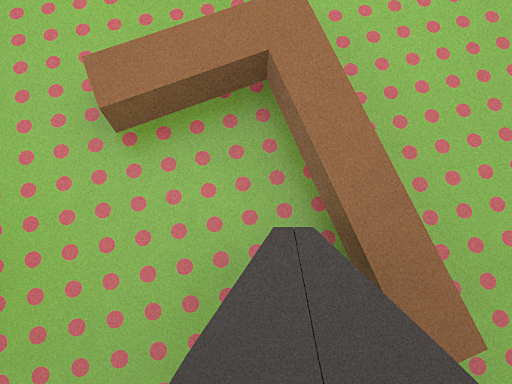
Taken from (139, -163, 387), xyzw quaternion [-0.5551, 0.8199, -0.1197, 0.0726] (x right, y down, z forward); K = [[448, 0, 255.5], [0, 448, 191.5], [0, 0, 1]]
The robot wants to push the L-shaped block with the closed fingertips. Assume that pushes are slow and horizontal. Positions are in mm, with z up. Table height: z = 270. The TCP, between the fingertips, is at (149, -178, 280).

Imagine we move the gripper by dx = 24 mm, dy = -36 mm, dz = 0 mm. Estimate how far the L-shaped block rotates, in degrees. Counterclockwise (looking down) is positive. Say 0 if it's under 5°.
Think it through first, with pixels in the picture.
The push goes from (291, 254) to (382, 119).
In the picture, it goes mostly up.
The center of mass is at (293, 135). Projected to the push's height, it's at (294, 131).
The push's line passes right of the center of mass.
Pushing up, right of the center of mass, turns it counterclockwise.
Answer: 30
